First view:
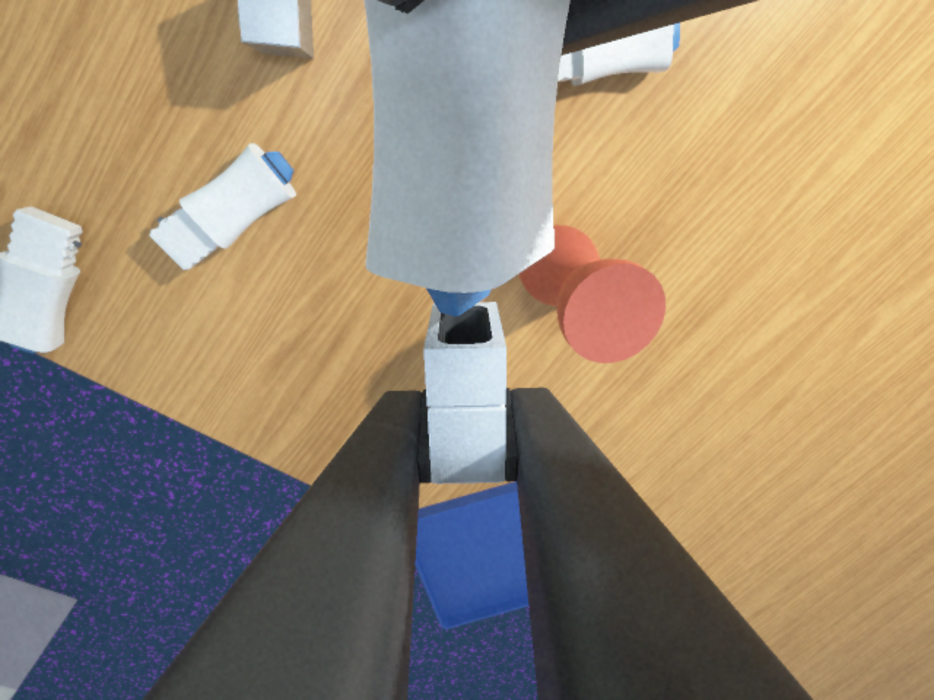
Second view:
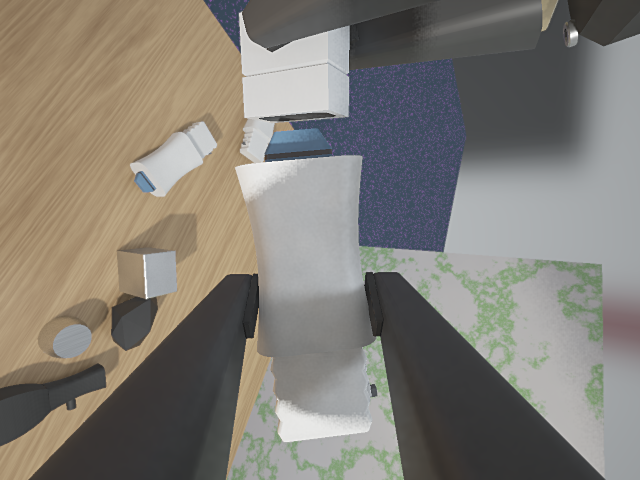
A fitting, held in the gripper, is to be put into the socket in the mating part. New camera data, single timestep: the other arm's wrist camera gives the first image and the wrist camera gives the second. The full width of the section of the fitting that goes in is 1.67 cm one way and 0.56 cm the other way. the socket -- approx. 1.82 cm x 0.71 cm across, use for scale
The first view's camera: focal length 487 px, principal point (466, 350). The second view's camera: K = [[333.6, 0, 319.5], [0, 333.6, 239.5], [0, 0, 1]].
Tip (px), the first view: (464, 302)
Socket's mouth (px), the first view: (464, 322)
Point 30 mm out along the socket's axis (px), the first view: (459, 120)
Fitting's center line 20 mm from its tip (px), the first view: (468, 172)
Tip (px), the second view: (296, 131)
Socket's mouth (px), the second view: (296, 117)
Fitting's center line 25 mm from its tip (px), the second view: (305, 231)
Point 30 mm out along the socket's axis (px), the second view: (299, 236)
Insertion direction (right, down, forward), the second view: [-0.01, -0.98, -0.21]
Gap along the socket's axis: 3.4 mm
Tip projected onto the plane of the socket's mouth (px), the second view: (295, 117)
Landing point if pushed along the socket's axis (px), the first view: (465, 322)
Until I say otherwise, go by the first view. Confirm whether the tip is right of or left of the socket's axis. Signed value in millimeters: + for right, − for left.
0.1
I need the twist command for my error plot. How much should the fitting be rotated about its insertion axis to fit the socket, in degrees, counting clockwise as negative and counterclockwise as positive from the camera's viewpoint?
30°
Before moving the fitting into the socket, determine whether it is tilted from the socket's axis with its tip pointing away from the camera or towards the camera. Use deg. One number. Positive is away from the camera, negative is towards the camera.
7
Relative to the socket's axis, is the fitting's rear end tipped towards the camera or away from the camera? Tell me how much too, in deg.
7° towards
